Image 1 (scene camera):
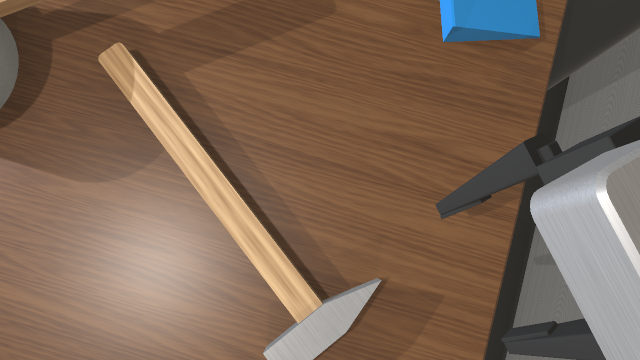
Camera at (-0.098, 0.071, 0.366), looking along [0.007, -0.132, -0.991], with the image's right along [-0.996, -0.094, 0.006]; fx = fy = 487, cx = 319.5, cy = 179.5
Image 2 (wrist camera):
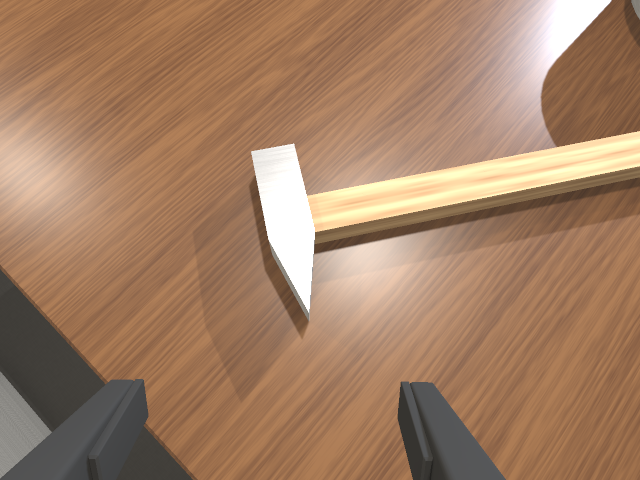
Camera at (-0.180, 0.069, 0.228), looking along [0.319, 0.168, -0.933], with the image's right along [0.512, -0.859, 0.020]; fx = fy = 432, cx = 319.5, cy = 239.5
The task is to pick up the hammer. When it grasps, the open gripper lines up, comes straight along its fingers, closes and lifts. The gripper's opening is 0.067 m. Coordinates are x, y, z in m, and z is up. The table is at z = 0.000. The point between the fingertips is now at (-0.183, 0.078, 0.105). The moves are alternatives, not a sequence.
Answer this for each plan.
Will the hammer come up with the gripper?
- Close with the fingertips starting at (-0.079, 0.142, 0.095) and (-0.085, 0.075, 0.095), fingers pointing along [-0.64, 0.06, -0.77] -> No
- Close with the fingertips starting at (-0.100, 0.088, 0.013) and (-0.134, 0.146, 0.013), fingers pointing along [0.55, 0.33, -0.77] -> Yes
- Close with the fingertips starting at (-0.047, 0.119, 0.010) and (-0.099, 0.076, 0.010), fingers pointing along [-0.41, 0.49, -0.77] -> Yes
